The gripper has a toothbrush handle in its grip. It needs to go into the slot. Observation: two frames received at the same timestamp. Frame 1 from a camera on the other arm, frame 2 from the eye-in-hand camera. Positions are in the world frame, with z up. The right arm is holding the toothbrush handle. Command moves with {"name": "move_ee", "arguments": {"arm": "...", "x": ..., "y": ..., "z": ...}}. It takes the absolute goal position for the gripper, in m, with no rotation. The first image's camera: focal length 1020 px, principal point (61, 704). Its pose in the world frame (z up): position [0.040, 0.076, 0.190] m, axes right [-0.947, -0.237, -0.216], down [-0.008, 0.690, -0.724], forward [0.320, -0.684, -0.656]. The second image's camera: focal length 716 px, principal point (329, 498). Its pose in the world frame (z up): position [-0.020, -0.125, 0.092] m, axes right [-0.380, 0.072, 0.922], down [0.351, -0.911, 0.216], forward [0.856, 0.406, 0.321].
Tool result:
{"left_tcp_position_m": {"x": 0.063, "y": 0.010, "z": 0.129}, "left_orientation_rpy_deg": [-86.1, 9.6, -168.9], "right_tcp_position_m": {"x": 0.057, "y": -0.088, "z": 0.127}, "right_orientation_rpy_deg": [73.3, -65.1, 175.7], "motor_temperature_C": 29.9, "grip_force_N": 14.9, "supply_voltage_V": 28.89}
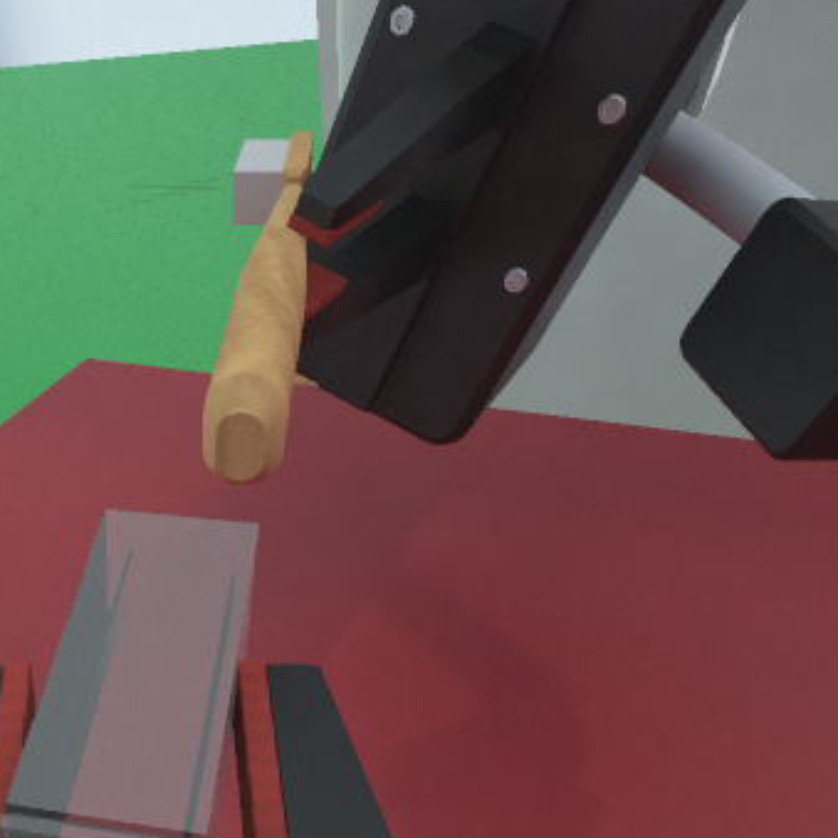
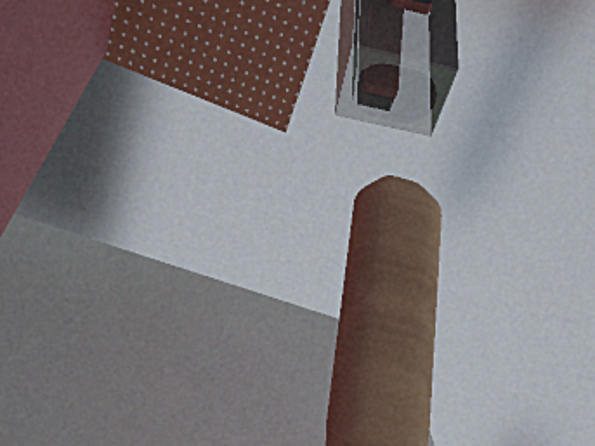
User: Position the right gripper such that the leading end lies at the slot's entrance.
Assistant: {"name": "move_ee", "arguments": {"arm": "right", "x": 0.060, "y": -0.061, "z": 0.127}}
